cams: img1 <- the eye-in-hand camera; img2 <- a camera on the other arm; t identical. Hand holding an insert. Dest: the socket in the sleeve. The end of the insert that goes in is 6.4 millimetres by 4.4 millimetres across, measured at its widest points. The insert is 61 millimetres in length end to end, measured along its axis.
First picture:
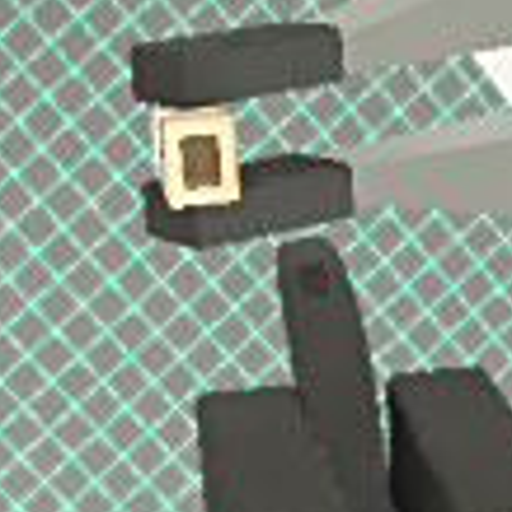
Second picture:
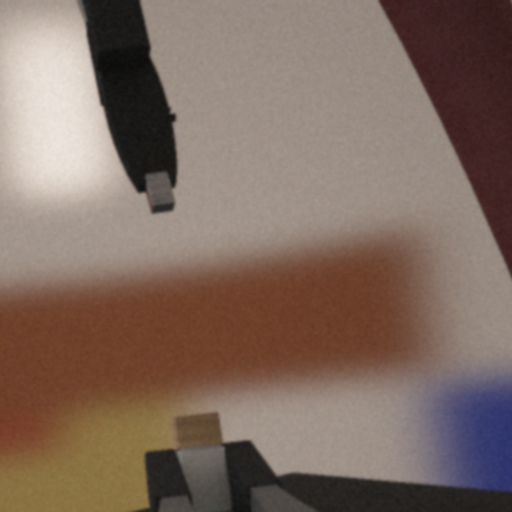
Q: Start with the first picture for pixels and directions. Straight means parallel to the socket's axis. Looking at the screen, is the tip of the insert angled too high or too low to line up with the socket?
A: Too high
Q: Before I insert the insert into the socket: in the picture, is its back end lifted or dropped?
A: Dropped
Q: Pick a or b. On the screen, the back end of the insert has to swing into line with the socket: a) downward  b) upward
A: b
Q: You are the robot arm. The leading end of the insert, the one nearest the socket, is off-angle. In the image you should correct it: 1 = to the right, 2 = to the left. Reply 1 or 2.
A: 2
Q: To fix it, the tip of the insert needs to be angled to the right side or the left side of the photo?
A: It needs to be angled to the left side.
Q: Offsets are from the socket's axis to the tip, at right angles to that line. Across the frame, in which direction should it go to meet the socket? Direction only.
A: left
